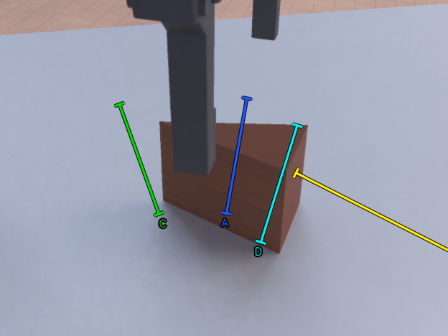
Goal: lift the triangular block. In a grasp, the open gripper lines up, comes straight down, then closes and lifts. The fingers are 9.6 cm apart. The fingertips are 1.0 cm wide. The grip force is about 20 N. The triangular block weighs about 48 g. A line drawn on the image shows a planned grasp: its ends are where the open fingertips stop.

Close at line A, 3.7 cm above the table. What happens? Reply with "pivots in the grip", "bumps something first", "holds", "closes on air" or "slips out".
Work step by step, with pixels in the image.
Open fingertips: (226, 213) and (246, 98)
Way in: clear.
The fingers overlap it by 0.5 cm from their tips.
Width at the pads: 2.6 cm
Once gripped, the pads press on it about 20° from head-on.
Weight: about 48 g
Center of mass: (248, 179), 0.5 cm horizontally from the middle of where it's gripped
The pads can hold that.
Answer: holds
